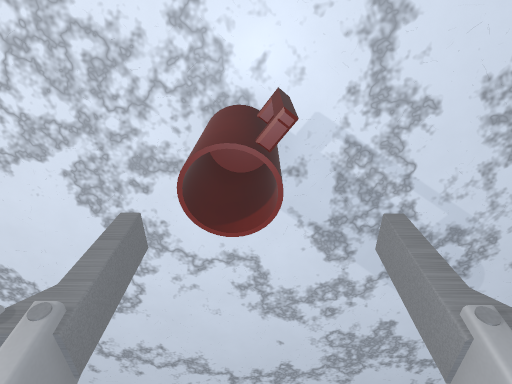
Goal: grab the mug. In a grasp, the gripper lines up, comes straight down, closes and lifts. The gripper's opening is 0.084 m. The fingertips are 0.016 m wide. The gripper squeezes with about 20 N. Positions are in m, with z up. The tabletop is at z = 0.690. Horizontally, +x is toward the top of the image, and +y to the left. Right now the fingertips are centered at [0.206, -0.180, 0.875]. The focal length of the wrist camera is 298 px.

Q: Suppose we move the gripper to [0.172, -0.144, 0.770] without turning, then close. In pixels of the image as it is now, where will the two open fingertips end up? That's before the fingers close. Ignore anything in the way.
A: [153, 184] and [269, 184]

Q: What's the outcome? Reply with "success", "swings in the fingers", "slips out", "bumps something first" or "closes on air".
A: bumps something first

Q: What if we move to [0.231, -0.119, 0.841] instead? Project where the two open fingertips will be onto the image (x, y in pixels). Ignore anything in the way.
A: [19, 134] and [217, 134]

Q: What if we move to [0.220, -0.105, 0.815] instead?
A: [37, 140] and [198, 140]

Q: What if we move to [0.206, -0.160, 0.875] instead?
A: [89, 230] and [322, 231]

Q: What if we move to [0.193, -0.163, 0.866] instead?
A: [116, 245] and [322, 246]
